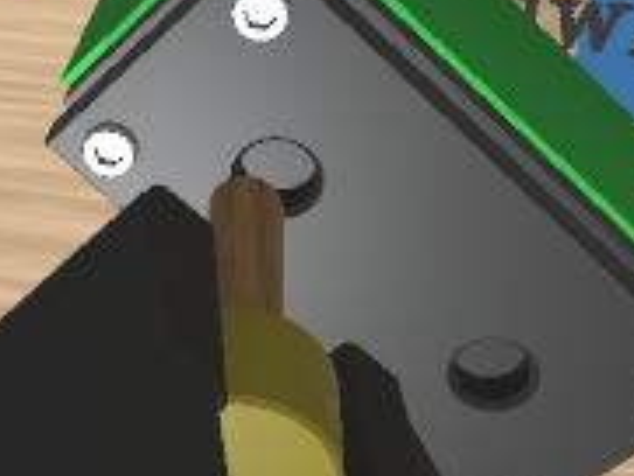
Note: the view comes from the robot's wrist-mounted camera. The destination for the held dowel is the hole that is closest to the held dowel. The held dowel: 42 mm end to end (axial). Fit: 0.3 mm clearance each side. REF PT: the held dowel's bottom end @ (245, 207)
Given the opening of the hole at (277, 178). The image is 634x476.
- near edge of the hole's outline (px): (281, 144)
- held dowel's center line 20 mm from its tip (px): (241, 319)
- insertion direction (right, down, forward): [0.17, -0.40, 0.90]
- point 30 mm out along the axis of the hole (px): (260, 341)
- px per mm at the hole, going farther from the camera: 7.9
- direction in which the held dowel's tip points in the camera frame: [0.12, -0.43, 0.90]
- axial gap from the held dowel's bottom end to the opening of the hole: 3 mm
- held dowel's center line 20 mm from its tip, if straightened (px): (230, 313)
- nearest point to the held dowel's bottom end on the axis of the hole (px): (275, 193)
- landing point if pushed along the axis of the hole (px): (247, 192)

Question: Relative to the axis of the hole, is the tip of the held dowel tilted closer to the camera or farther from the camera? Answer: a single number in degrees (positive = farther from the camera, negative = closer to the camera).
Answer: -1

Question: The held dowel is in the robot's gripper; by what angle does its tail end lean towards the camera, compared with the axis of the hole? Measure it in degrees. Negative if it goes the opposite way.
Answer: -1

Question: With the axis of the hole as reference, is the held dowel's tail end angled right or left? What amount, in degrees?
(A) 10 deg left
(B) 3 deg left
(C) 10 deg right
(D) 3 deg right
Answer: D

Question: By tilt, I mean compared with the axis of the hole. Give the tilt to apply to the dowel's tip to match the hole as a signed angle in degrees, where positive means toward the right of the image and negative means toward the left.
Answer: +3°

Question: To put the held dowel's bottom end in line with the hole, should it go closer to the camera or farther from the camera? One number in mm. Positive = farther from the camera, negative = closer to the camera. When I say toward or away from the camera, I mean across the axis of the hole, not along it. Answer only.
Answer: -2

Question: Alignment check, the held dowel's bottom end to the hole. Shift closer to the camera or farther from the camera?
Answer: closer
